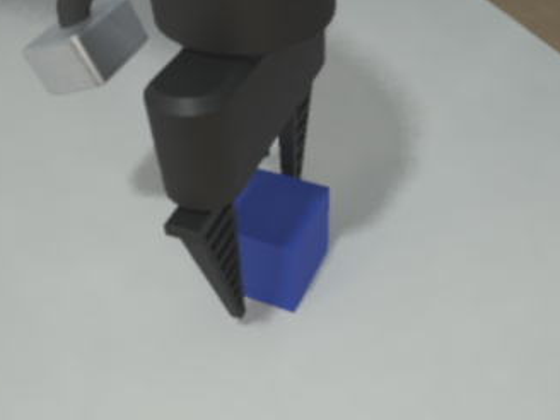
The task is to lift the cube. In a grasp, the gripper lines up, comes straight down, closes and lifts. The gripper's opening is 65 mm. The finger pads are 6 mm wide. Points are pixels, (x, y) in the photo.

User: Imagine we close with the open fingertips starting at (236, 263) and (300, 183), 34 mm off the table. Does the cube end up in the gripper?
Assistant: Yes.
